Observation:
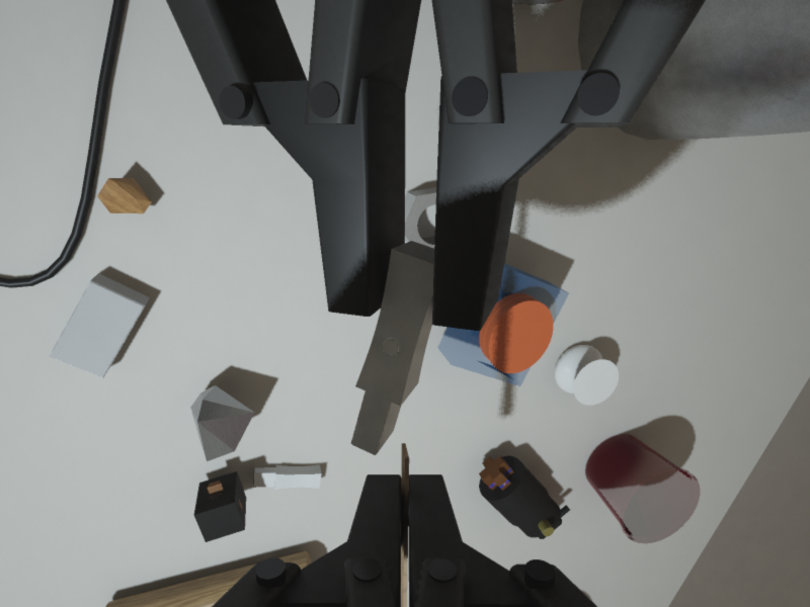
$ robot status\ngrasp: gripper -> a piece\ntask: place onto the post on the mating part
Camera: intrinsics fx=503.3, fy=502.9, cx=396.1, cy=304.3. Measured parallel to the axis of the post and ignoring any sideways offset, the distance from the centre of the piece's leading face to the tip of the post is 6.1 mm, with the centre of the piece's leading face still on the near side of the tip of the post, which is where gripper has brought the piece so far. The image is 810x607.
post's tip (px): (405, 449)
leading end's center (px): (372, 437)
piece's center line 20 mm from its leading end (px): (398, 347)
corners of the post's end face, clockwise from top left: (401, 442), (405, 442), (409, 457), (405, 457)
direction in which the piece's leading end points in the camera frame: [-0.25, 0.91, 0.34]
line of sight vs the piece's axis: 55 deg
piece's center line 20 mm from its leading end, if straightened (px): (371, 342)
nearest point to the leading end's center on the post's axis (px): (405, 424)
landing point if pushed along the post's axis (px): (372, 464)

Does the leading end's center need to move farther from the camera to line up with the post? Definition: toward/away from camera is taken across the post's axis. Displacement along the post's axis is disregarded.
yes

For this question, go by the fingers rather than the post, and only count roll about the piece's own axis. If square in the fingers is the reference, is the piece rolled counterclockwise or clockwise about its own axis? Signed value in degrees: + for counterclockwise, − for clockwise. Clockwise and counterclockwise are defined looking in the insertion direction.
0

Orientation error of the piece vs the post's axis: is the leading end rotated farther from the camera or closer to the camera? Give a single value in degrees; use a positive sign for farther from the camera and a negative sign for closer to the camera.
3

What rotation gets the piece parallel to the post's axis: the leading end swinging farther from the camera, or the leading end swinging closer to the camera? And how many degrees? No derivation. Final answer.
3 deg closer

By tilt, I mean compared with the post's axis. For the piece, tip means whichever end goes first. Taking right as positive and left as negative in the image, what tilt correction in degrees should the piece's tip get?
14°

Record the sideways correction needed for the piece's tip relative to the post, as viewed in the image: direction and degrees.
Right, 14°

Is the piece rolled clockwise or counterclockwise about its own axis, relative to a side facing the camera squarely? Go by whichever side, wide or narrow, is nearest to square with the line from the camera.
clockwise

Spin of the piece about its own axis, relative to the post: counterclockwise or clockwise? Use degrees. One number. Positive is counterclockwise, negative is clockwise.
-27

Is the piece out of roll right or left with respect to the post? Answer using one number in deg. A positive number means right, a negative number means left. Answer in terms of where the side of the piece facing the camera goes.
-27
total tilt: 14 deg
